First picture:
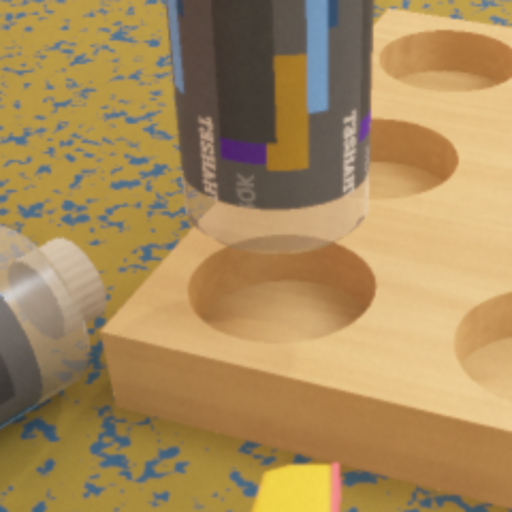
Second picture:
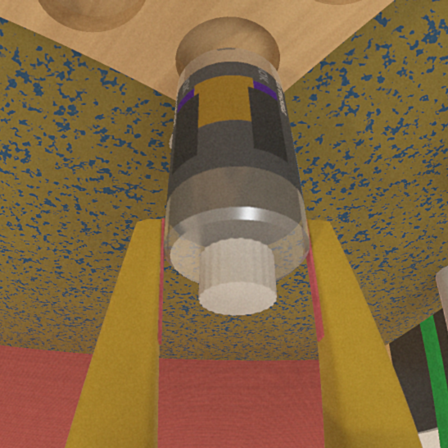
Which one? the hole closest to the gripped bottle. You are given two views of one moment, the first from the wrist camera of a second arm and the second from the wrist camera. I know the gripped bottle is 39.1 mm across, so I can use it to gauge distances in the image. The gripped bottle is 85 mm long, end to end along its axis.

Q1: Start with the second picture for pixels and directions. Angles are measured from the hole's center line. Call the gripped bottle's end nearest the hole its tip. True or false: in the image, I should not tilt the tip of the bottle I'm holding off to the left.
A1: False
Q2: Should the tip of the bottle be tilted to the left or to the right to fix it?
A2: The tip should be tilted to the left.
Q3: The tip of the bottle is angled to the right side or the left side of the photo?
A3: It is angled to the right side.
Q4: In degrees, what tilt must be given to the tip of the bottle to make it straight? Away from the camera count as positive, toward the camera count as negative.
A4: -2°
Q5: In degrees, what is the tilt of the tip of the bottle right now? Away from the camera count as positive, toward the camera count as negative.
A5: +2°
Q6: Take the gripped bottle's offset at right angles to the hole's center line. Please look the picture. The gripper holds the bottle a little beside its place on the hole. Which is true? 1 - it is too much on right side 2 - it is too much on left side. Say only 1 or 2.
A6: 2
